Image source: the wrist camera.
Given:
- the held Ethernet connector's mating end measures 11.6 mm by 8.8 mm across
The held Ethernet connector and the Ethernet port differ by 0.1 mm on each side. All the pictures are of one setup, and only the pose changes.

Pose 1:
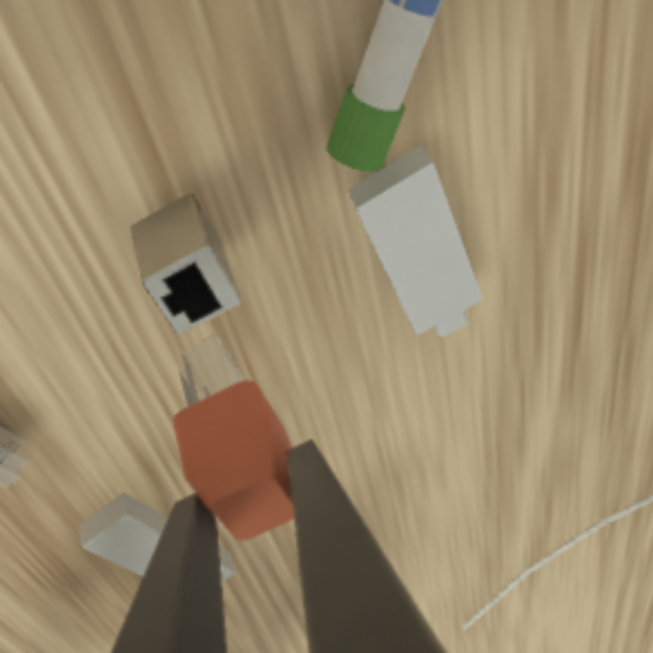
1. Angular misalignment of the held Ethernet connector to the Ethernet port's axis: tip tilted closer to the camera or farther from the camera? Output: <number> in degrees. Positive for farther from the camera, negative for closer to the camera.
0
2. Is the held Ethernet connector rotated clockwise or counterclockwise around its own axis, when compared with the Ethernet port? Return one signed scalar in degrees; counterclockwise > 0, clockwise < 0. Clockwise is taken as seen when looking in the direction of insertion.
0
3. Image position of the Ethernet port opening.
[193, 293]

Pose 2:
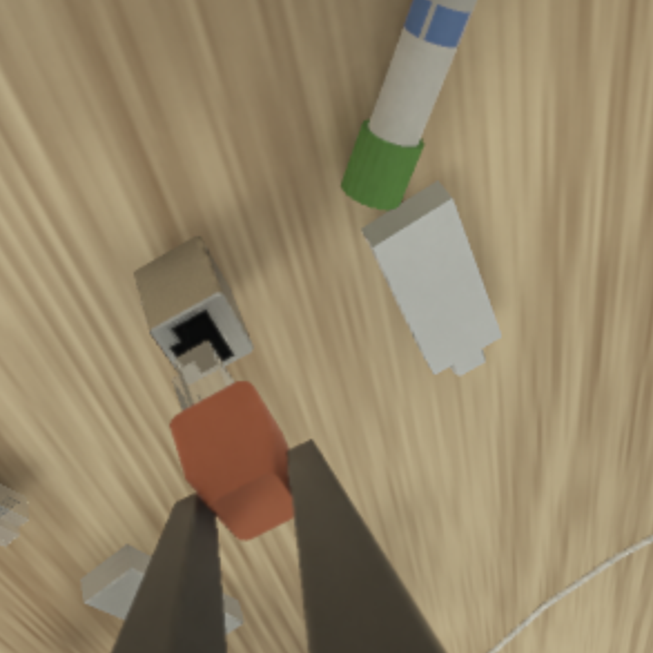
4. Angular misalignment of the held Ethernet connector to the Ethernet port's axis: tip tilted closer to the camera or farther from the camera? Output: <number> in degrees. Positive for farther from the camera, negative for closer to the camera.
1
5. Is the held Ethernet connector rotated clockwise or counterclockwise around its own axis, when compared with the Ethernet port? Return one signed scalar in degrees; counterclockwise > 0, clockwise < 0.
0
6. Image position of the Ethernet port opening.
[203, 342]

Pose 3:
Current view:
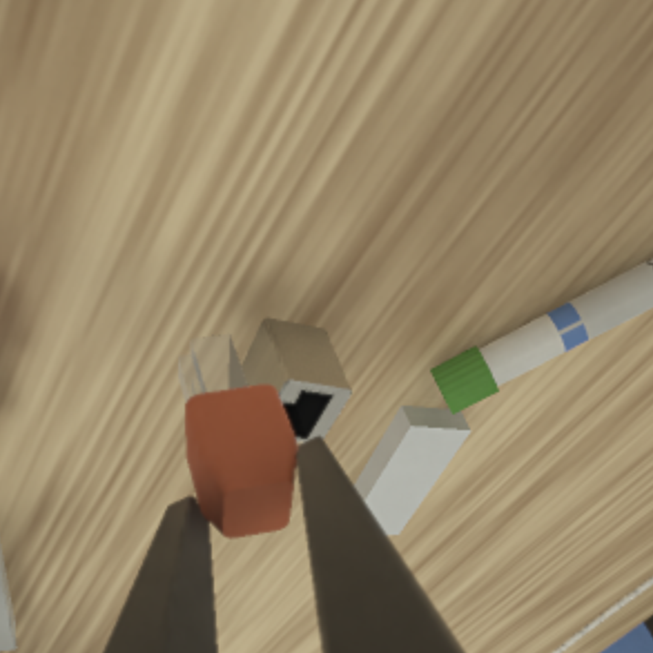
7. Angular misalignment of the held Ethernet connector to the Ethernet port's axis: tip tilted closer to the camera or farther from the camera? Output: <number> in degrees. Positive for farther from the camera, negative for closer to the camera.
-1
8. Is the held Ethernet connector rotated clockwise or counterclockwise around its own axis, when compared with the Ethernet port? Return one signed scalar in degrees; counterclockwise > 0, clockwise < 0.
20
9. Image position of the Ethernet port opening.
[304, 415]

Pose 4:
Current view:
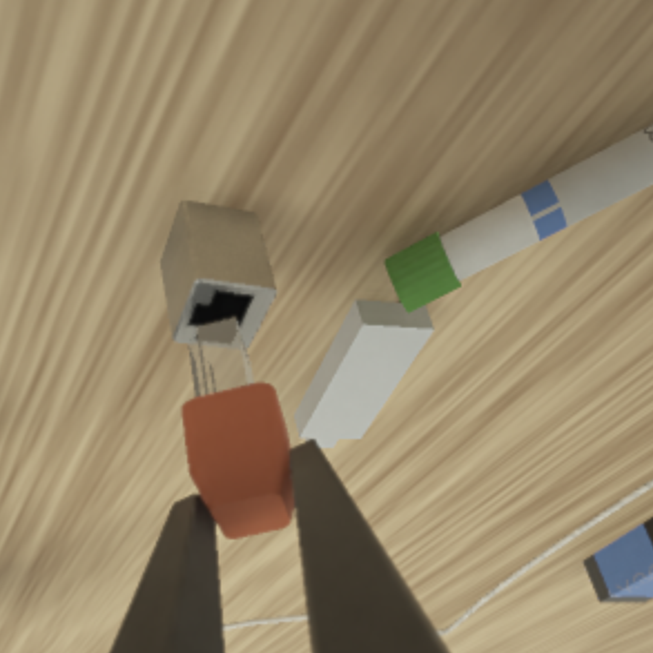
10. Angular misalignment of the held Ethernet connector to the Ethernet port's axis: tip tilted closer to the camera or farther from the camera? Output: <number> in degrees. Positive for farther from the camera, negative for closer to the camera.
0
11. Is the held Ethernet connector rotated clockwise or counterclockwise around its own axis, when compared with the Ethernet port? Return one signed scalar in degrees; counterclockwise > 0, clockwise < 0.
32
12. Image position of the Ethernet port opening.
[223, 318]
